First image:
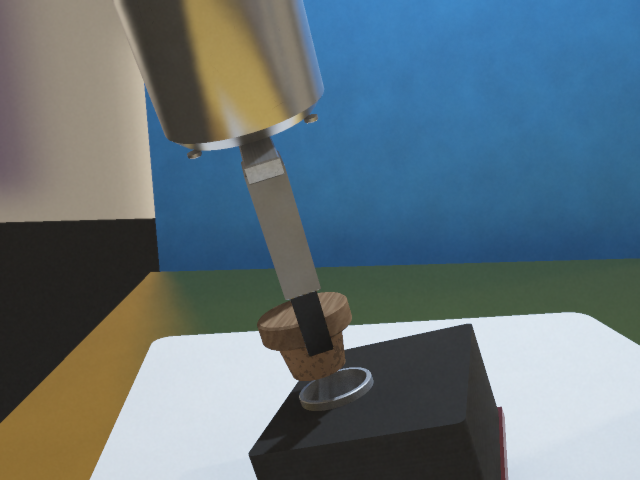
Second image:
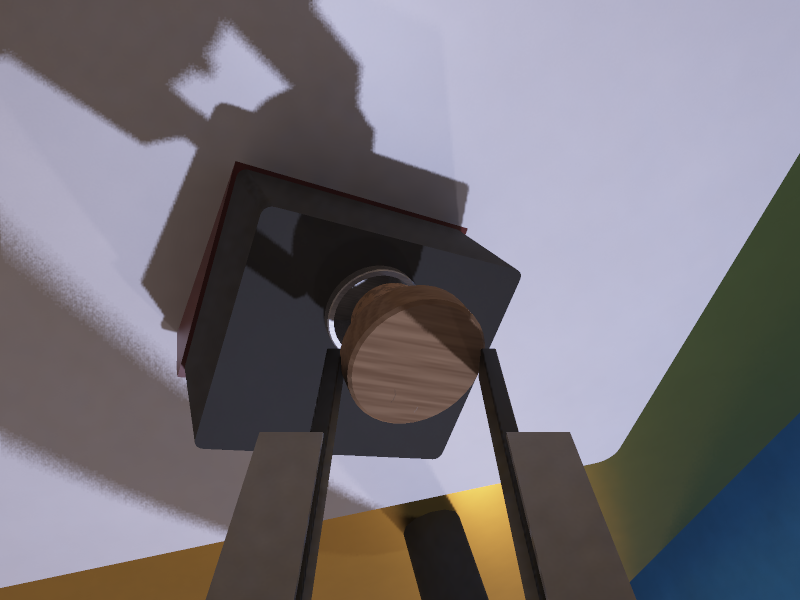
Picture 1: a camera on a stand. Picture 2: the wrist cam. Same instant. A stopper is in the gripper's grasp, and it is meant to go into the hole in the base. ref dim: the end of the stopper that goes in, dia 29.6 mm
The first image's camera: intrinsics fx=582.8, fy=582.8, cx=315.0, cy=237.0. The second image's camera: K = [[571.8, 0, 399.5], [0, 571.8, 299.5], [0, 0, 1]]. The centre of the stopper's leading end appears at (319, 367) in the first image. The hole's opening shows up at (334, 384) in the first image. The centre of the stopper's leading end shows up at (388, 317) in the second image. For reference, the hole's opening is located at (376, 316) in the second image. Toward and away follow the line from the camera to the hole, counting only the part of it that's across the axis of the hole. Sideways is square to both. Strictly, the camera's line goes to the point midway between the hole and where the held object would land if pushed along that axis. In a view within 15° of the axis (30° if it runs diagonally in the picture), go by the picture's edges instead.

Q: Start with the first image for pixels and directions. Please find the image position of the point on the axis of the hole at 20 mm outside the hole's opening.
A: (320, 343)
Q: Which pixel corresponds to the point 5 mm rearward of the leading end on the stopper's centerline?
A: (315, 357)
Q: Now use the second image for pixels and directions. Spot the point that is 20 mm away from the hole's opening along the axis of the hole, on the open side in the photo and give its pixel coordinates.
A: (399, 345)
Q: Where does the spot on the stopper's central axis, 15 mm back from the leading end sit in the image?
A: (403, 341)
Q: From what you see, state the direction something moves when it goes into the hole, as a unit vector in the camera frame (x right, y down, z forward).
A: [-0.38, -0.42, 0.83]
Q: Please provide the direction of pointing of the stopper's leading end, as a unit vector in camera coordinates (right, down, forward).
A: [-0.33, -0.45, 0.83]
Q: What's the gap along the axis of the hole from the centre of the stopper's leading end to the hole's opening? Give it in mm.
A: 9.5 mm
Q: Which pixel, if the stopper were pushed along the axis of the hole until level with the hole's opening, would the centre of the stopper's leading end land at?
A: (377, 305)
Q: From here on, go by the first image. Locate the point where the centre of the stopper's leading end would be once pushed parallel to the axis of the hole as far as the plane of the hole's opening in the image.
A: (325, 386)
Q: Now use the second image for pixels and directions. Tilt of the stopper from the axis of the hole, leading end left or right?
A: Right
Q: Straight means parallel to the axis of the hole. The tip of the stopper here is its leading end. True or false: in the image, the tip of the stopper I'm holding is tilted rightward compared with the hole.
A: True
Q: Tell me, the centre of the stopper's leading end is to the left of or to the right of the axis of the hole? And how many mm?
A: 2.7 mm right
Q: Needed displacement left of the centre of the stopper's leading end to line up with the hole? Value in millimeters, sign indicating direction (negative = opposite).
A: +2.7
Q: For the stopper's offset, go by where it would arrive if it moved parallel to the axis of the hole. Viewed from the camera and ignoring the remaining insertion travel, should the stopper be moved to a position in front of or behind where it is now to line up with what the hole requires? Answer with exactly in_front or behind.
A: behind
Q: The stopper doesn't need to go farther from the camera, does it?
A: Yes, it does.
